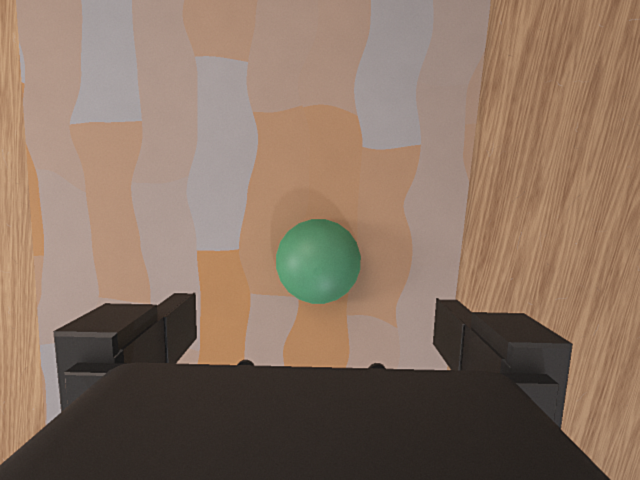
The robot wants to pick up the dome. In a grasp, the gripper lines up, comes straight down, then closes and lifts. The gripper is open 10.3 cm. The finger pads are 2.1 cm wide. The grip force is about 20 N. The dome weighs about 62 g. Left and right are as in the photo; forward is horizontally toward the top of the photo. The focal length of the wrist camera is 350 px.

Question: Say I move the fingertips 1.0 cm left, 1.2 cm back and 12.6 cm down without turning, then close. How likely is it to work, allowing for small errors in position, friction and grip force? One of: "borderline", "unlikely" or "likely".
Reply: unlikely
